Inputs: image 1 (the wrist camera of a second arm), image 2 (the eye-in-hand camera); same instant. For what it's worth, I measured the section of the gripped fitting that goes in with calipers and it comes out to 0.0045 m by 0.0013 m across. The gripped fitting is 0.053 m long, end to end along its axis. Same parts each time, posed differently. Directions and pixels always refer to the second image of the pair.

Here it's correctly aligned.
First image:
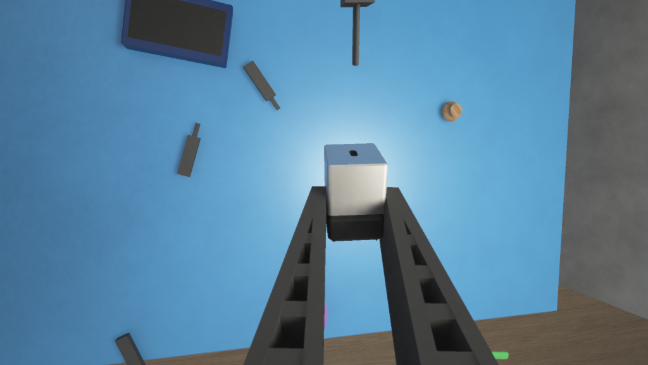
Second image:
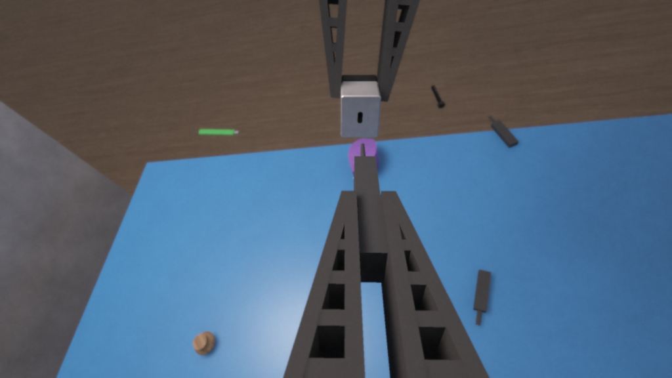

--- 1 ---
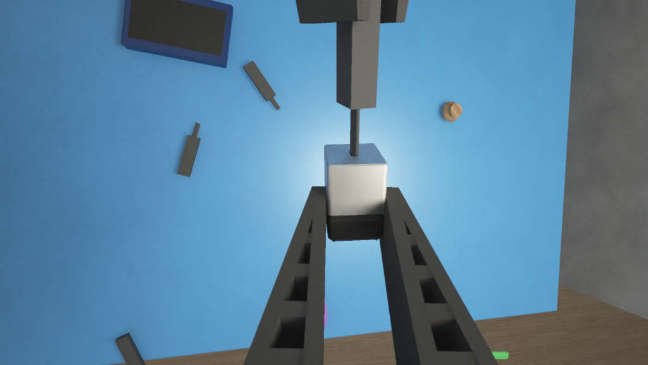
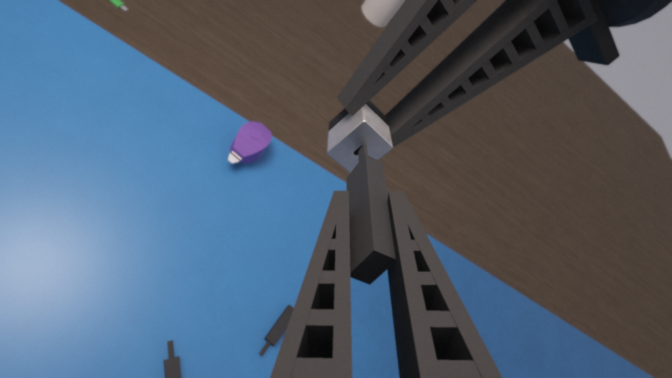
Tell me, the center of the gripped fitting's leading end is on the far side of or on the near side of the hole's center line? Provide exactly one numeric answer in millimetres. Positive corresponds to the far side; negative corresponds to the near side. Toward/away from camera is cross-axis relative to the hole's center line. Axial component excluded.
-0.9
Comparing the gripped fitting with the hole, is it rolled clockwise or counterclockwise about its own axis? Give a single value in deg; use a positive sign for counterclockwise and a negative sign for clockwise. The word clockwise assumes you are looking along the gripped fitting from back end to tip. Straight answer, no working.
14
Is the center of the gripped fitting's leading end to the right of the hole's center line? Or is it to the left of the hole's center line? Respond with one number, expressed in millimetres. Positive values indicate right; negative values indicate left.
1.0
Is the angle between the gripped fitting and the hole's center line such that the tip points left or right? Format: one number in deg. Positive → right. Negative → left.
0
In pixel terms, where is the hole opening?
(359, 150)
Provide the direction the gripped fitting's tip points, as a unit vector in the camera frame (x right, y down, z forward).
[0.02, -0.63, 0.77]
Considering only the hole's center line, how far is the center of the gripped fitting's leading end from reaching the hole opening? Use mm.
0.2 mm

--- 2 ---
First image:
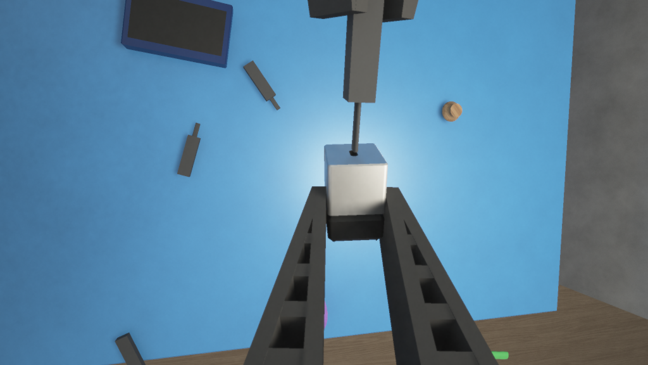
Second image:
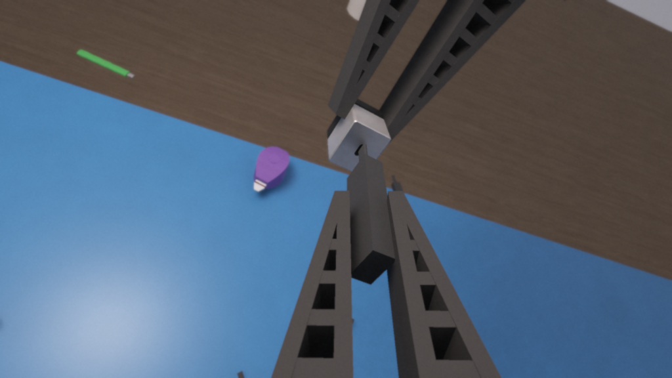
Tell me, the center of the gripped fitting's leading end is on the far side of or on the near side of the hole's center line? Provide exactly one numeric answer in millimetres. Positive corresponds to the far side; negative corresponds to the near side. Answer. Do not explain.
-1.3
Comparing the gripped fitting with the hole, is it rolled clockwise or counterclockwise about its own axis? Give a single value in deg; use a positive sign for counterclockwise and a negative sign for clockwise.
1
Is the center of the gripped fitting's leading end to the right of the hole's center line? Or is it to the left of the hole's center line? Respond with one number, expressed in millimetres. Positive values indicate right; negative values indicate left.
1.1
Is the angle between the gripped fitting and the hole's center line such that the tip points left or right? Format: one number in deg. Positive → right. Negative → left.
4
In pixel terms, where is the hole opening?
(359, 150)
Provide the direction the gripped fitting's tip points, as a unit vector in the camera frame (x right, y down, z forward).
[0.02, -0.63, 0.77]
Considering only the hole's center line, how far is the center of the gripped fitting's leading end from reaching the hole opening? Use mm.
1.3 mm

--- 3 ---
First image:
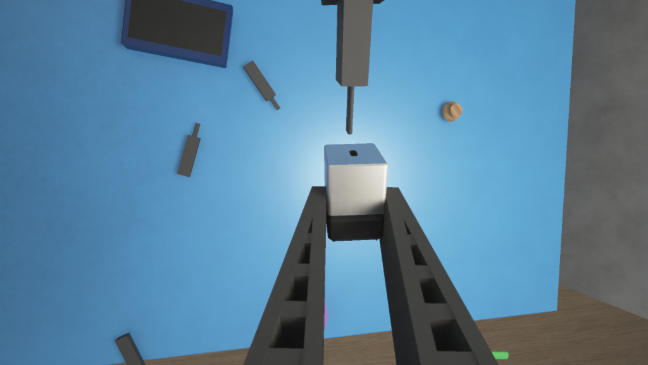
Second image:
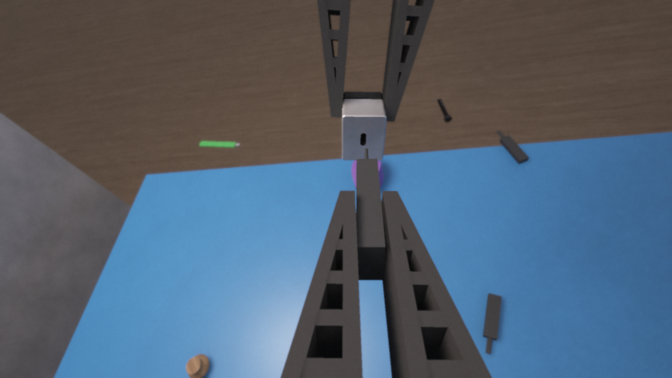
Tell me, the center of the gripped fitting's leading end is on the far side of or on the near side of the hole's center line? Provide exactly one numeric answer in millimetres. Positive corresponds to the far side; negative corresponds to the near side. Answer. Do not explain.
2.9
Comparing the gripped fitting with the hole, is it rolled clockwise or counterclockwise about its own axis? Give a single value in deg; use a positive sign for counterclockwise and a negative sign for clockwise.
3
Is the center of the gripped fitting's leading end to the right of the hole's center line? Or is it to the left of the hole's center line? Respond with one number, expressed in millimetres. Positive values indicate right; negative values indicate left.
0.7
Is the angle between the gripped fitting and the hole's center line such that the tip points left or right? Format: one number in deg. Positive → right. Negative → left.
1
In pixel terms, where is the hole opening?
(363, 139)
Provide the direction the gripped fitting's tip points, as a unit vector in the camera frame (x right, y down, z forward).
[0.05, -0.58, 0.81]
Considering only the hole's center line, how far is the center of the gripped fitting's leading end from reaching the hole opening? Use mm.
5.3 mm

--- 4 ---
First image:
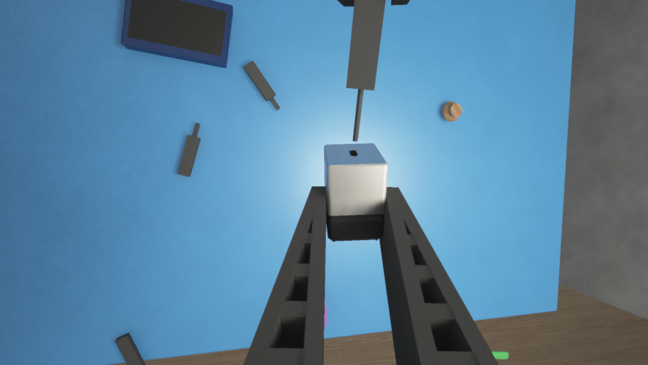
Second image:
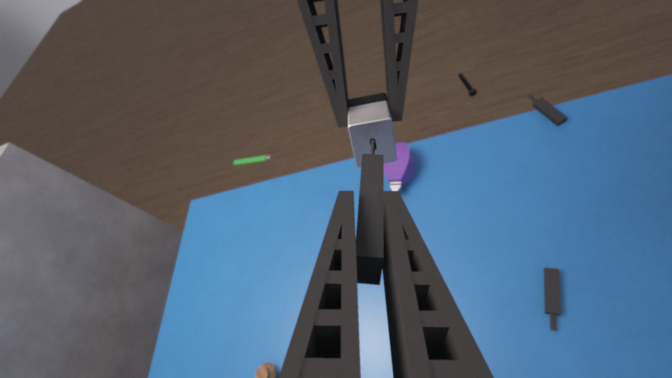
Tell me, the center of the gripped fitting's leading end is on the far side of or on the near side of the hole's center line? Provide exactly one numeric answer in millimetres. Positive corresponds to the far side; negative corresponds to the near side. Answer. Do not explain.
-3.0
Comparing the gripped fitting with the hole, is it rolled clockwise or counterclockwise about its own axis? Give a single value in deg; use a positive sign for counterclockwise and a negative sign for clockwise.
-12
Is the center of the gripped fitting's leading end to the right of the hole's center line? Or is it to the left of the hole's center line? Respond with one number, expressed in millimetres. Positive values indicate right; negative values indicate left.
-0.2
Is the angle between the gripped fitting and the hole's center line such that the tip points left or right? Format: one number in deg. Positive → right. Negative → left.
5
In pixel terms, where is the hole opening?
(373, 144)
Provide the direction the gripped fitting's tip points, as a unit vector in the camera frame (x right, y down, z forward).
[0.10, -0.67, 0.73]
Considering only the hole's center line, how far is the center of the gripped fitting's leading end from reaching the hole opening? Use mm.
4.7 mm

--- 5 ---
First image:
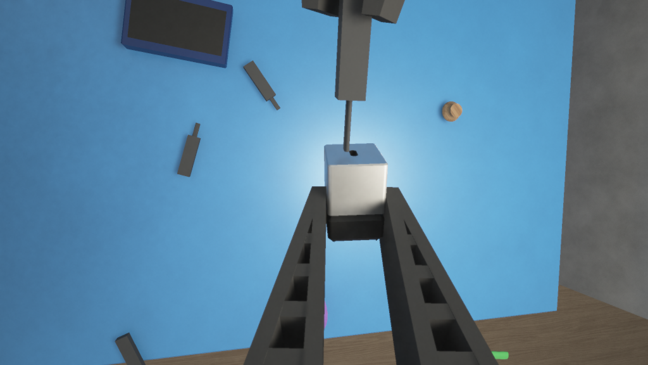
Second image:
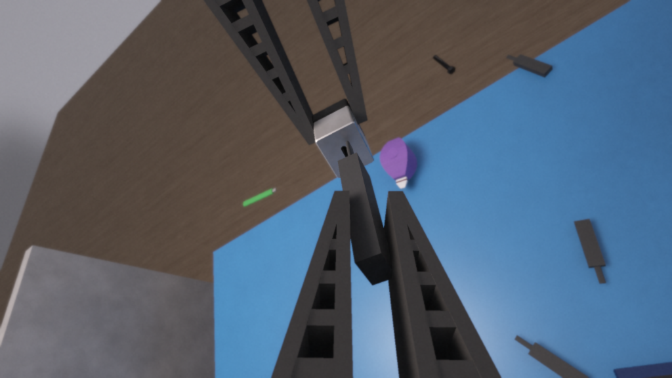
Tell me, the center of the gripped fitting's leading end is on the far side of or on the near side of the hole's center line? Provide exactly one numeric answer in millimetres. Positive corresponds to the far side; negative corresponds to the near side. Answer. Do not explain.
-3.3
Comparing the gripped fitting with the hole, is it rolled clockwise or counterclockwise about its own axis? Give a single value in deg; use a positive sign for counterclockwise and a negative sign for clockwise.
0
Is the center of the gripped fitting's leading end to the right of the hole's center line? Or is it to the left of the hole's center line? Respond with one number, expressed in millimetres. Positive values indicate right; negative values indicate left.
1.8
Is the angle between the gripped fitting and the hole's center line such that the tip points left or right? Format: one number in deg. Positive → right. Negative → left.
2
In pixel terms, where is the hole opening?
(345, 151)
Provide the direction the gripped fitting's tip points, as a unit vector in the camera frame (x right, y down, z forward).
[-0.10, -0.66, 0.74]
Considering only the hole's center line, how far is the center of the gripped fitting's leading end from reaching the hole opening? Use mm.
1.9 mm
